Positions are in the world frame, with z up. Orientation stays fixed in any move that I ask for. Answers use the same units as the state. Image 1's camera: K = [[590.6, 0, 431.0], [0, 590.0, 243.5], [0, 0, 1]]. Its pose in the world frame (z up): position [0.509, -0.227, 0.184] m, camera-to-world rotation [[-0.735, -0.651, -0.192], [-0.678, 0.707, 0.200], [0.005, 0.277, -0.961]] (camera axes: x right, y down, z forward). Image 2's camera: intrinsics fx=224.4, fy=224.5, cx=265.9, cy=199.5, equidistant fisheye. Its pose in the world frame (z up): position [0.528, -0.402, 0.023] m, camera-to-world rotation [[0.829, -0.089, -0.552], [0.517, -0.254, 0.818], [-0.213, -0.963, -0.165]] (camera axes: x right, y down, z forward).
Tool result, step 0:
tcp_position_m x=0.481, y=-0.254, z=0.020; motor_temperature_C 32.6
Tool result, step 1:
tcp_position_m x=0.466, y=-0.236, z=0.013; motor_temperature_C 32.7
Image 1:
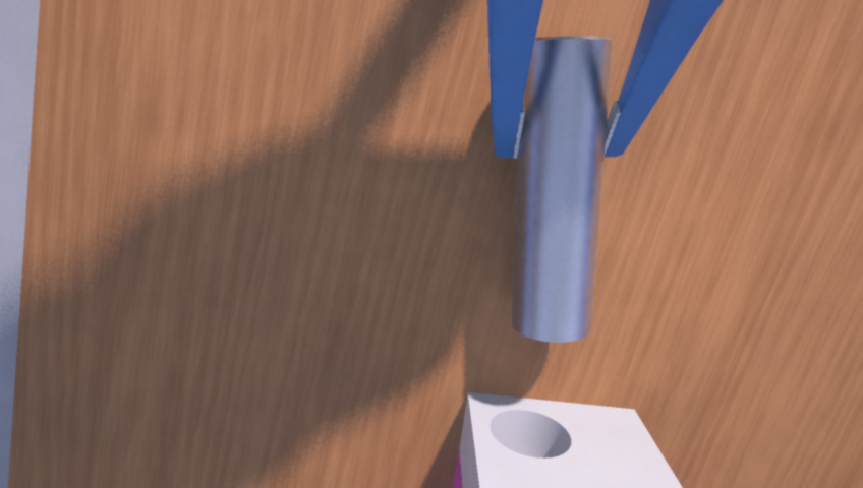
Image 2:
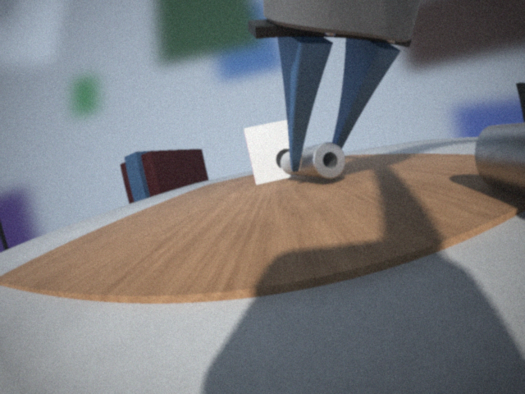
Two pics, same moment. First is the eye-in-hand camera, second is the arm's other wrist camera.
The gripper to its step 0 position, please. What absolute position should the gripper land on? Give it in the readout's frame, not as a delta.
x=0.481, y=-0.254, z=0.020

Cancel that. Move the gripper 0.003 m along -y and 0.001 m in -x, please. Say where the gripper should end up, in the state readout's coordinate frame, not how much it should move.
x=0.465, y=-0.239, z=0.013

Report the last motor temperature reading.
32.7 C

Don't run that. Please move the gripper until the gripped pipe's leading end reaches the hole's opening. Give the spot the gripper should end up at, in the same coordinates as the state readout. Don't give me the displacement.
x=0.446, y=-0.207, z=0.017
